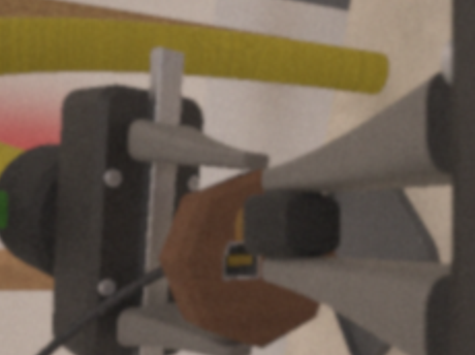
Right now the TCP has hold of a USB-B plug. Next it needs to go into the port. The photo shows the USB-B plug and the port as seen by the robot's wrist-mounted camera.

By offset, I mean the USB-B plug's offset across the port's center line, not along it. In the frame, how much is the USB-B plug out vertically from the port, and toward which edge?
9 mm, toward the top edge

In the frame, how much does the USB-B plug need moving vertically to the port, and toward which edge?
9 mm, toward the bottom edge

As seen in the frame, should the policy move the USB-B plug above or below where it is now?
Below

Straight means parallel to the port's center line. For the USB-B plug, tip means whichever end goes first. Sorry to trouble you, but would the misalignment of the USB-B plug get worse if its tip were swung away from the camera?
Yes

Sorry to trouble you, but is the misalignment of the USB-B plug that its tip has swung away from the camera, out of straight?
Yes

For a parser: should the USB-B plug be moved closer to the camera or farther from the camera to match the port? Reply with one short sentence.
It should be moved farther from the camera.

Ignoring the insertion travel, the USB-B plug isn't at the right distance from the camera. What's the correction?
Move it farther from the camera.
